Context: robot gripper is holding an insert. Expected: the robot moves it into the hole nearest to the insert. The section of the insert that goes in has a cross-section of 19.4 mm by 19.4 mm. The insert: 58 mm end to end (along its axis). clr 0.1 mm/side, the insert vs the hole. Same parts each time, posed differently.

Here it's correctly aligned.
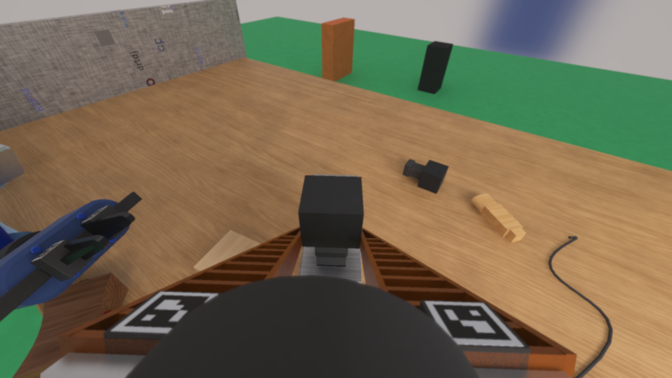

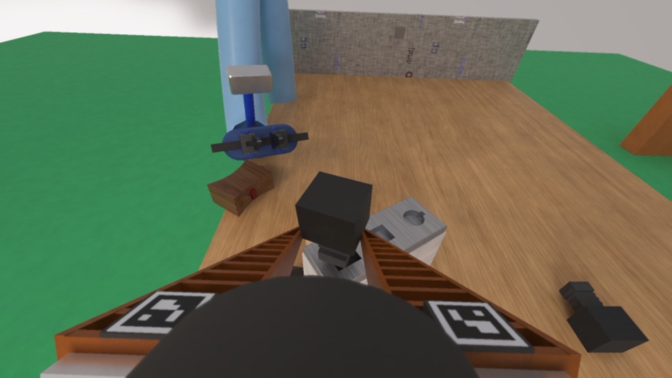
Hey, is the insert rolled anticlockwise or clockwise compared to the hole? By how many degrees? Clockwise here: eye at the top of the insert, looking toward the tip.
35° anticlockwise

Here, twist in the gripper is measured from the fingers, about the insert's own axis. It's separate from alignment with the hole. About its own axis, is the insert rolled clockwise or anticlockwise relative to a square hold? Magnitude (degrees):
21° clockwise
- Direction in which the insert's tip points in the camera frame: [0.02, 0.73, 0.69]

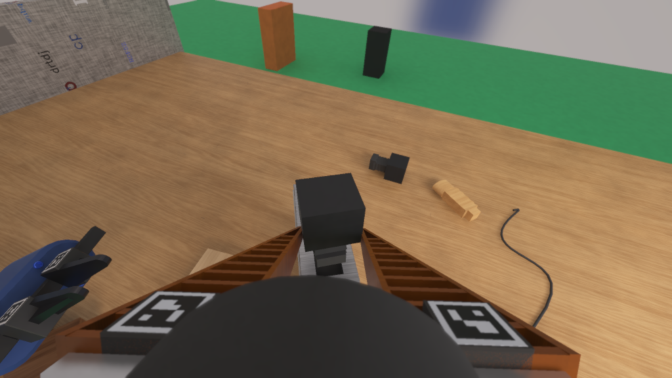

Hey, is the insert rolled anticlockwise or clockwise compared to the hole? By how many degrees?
3° anticlockwise

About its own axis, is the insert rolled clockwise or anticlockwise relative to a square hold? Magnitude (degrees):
14° anticlockwise
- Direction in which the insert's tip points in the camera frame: [-0.02, 0.74, 0.67]

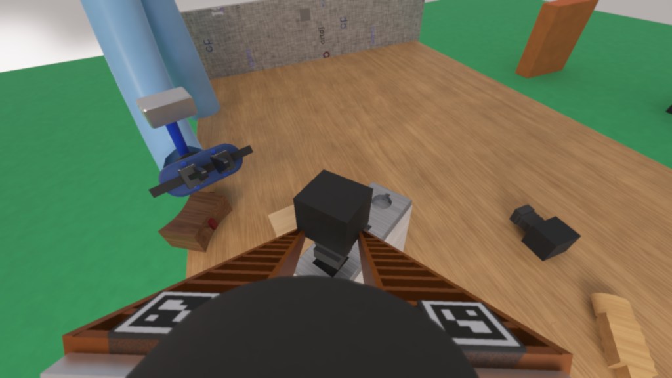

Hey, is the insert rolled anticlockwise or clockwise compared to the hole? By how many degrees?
7° anticlockwise

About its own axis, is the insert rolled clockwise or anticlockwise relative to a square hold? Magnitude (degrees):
29° clockwise
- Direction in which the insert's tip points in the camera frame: [-0.02, 0.74, 0.67]

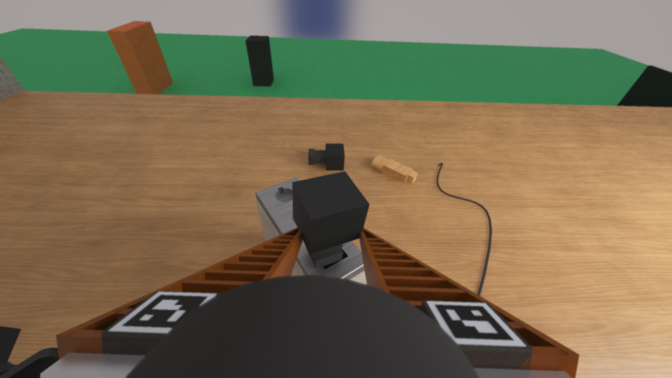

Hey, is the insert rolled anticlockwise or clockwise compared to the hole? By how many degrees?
9° clockwise

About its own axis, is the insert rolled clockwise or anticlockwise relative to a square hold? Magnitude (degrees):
26° anticlockwise
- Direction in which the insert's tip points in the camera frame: [-0.10, 0.75, 0.66]

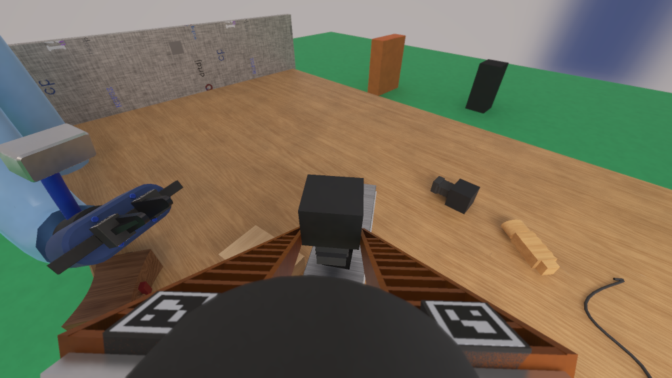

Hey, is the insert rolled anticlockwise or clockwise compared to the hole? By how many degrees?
7° anticlockwise

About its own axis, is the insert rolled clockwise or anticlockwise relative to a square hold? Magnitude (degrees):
3° clockwise
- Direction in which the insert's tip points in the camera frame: [-0.02, 0.74, 0.67]

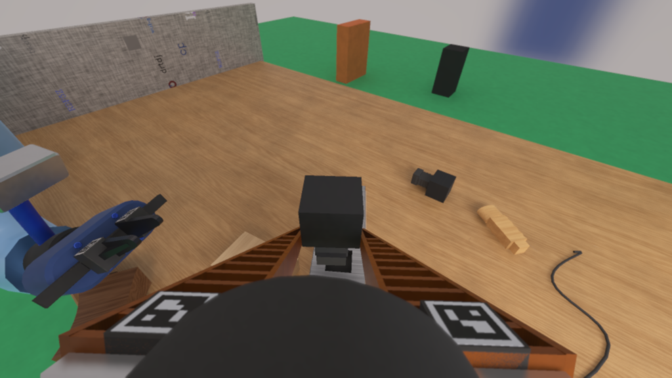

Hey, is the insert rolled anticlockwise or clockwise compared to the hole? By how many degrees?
3° anticlockwise

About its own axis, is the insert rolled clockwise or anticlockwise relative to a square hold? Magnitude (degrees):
0°
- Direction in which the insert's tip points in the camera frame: [-0.02, 0.74, 0.67]

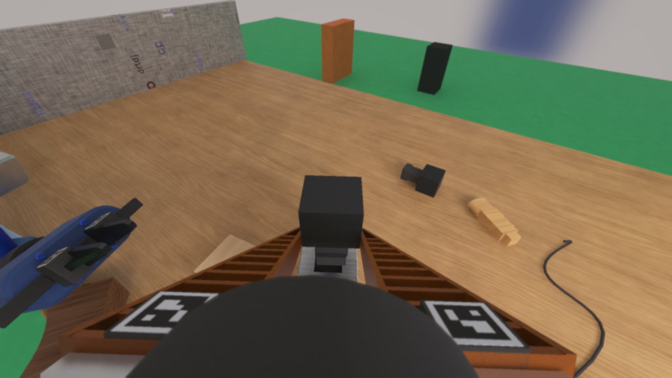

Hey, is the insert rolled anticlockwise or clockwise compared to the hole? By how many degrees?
0°

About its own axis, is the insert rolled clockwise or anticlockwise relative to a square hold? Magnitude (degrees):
0°
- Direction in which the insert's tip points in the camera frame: [-0.02, 0.74, 0.67]
